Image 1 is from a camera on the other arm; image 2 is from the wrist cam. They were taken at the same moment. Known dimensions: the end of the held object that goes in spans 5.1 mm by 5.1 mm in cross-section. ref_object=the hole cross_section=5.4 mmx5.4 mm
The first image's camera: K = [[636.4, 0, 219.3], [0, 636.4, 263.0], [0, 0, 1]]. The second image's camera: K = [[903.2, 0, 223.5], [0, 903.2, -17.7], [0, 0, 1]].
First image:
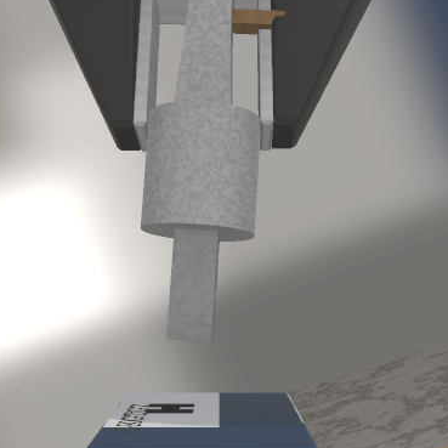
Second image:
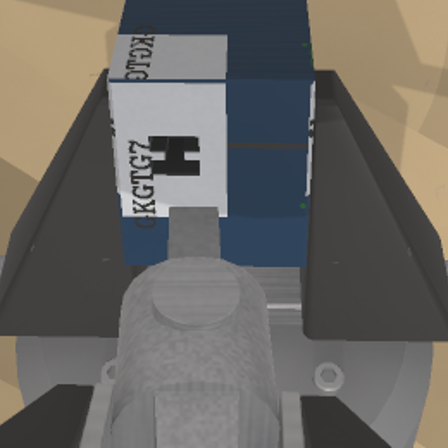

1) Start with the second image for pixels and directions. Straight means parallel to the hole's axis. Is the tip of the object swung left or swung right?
It's swung left.

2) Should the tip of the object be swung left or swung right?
It should be swung right.

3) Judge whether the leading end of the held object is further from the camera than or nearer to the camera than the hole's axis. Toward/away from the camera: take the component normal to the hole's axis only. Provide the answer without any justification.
further

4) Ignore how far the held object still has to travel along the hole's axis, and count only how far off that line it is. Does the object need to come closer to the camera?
Yes.

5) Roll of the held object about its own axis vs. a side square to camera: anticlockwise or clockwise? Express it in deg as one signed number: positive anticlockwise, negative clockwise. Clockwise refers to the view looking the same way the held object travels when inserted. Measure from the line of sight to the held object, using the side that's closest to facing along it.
-1

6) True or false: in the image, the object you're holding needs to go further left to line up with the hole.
True

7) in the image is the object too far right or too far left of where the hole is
too far right

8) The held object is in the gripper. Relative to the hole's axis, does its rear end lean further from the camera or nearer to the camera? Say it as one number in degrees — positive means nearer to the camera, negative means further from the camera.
+5

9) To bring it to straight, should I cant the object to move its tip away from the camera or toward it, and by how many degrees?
Tip toward the camera, 5°

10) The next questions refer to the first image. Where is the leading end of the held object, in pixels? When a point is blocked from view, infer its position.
[190, 340]

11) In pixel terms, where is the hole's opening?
[170, 408]

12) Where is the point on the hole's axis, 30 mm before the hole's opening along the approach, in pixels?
[170, 162]

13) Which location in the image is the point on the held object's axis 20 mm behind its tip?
[201, 174]

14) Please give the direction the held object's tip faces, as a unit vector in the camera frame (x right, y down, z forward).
[-0.06, 0.99, -0.10]

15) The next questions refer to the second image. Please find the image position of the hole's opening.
[174, 156]

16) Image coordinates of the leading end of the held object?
[193, 225]

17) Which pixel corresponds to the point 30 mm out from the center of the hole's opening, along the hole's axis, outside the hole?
[149, 389]

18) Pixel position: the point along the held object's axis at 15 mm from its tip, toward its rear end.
[194, 333]

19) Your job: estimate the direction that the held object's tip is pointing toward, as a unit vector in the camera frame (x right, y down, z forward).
[-0.04, -0.41, 0.91]

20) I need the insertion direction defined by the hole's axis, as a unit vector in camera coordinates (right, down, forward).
[0.02, -0.49, 0.87]

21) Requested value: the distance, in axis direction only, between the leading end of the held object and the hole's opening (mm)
8.5

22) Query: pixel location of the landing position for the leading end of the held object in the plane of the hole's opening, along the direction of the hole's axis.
[197, 171]

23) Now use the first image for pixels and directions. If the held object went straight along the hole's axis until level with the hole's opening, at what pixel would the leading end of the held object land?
[190, 412]
